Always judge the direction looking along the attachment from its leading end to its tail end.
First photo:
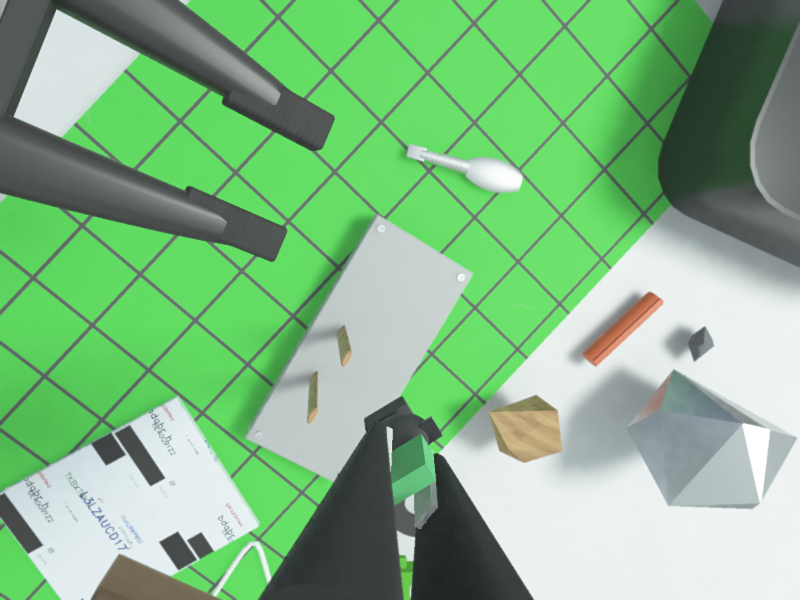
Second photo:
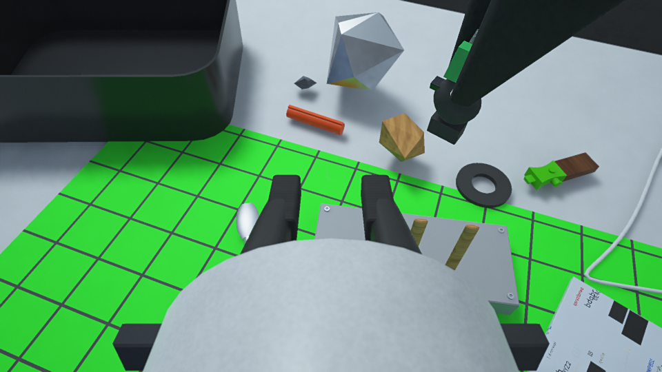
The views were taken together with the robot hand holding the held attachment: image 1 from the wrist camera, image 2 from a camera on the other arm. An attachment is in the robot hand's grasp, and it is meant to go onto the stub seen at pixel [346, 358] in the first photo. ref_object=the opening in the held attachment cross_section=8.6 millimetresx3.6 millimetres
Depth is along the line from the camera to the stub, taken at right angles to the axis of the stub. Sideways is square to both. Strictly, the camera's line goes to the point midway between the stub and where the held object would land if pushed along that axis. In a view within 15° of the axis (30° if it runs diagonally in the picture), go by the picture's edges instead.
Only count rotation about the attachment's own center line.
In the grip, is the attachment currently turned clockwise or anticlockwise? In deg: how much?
anticlockwise, 28.7°
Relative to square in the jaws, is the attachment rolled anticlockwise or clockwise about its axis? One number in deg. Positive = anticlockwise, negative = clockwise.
28.7
